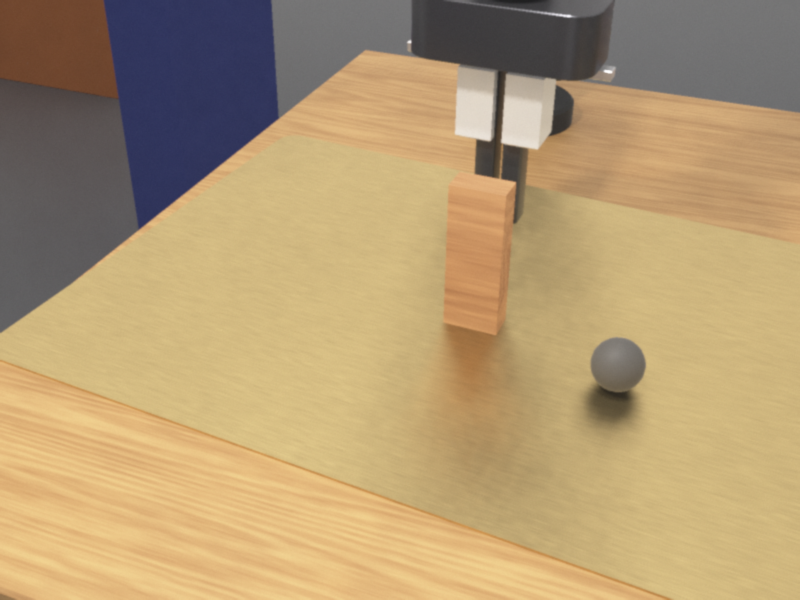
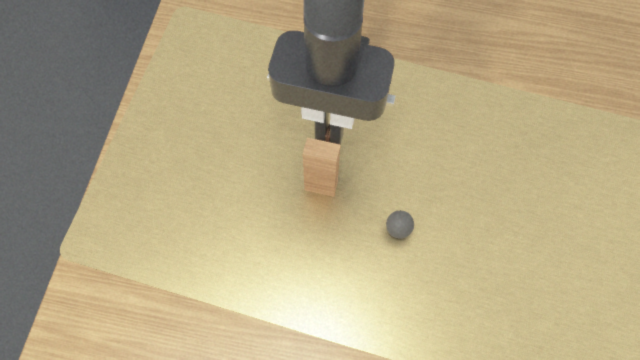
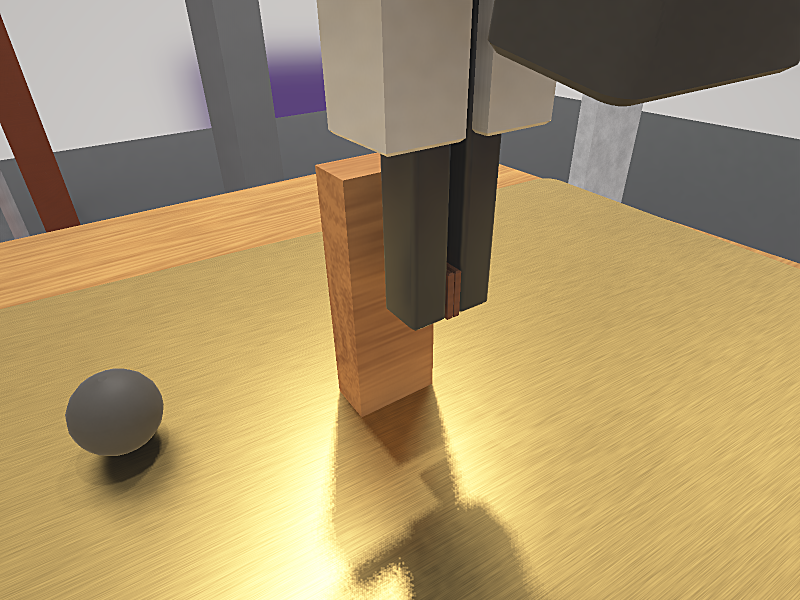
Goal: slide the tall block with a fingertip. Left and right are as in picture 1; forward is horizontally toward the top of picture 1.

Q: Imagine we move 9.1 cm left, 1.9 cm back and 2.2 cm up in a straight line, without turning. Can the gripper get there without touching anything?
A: No.
